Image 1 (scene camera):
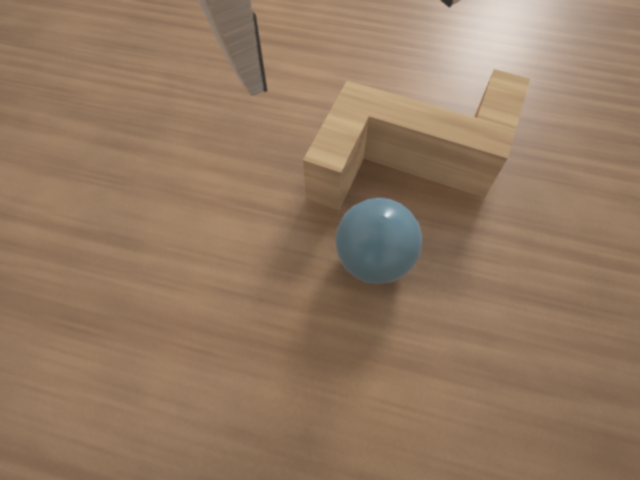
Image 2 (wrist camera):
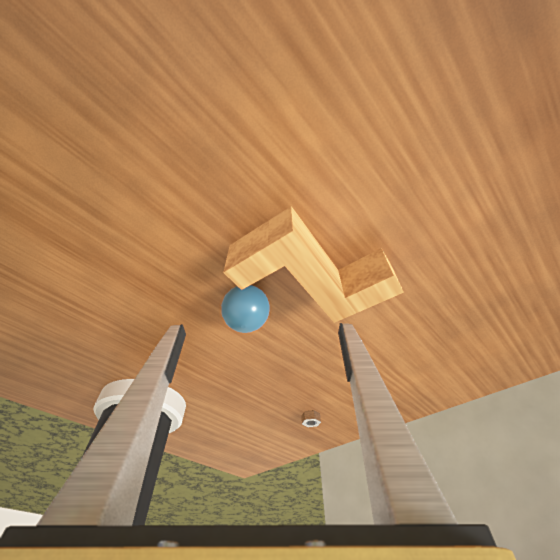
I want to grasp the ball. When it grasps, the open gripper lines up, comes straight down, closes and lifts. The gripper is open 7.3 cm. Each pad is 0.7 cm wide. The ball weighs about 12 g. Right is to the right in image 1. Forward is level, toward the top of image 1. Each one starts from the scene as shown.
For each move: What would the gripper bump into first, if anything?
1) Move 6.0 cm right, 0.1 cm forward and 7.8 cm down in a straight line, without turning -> The Z-shaped block
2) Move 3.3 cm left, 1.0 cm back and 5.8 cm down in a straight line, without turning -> The Z-shaped block
